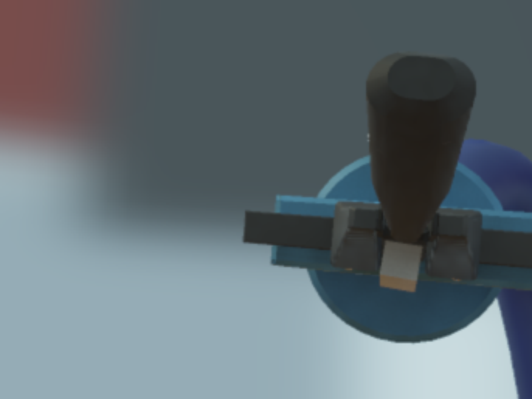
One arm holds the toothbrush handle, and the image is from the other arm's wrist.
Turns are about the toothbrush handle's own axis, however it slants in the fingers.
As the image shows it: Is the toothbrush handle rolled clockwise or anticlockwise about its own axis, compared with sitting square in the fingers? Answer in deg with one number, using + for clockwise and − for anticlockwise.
5
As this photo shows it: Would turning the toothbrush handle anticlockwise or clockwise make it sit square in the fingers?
anticlockwise
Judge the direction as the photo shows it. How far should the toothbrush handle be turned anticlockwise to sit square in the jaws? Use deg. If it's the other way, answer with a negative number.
5
